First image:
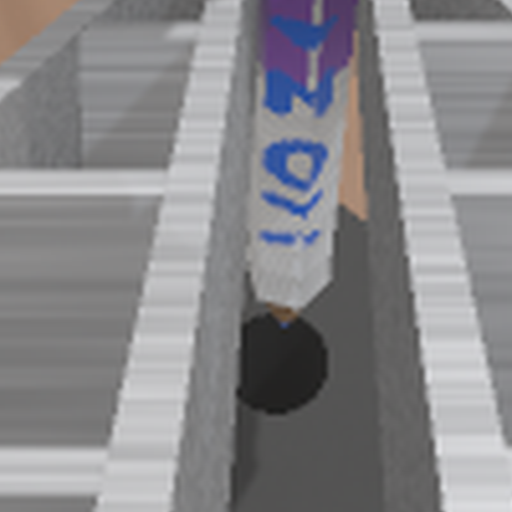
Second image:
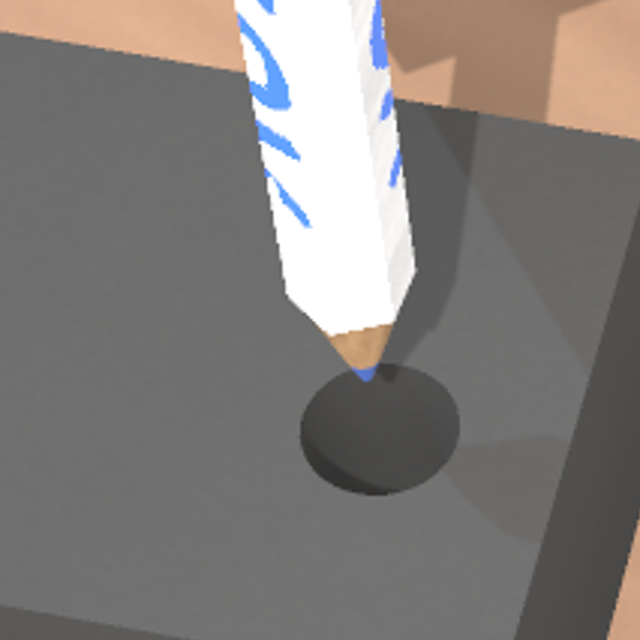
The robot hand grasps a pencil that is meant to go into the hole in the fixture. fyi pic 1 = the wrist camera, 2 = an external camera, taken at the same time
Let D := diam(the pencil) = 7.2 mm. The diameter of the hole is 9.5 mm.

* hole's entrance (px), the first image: (276, 361)
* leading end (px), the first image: (284, 322)
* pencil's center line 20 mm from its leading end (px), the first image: (292, 202)
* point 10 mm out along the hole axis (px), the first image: (275, 310)
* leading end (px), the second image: (366, 375)
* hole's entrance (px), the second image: (380, 428)
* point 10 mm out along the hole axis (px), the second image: (370, 327)
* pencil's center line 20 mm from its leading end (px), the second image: (333, 167)
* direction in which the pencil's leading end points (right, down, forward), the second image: [-0.03, 0.65, 0.76]
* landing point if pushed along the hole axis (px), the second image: (372, 440)
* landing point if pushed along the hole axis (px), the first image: (285, 355)
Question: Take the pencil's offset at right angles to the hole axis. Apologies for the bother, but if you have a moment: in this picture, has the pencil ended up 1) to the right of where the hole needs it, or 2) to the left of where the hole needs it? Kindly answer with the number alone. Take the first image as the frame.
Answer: 1
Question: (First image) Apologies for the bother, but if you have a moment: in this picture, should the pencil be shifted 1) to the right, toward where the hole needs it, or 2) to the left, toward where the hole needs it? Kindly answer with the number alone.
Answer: 2
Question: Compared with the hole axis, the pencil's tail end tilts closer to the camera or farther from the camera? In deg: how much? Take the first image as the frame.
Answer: 1° farther
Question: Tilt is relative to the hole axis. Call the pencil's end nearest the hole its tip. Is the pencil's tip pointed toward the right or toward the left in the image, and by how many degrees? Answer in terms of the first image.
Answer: Toward the left, 2°
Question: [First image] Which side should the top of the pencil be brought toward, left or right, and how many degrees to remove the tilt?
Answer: Left, 2°
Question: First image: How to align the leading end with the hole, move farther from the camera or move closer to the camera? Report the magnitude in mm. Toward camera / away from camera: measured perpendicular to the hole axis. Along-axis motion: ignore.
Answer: 0.5 mm closer
